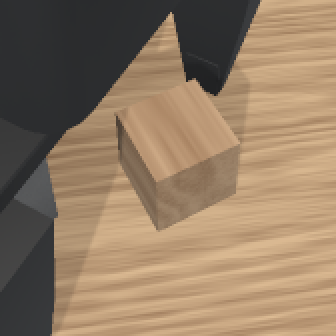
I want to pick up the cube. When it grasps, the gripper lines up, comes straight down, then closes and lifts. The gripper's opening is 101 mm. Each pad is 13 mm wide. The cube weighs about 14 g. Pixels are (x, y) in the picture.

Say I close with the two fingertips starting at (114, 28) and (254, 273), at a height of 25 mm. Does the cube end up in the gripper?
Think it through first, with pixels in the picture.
Way in: clear.
The fingers overlap it by 3 mm from their tips.
Width at the pads: 29 mm
Once gripped, the pads press on it head-on.
Weight: about 14 g
Center of mass: (176, 154), 1 mm horizontally from the middle of where it's gripped
The pads can hold that.
Answer: Yes.
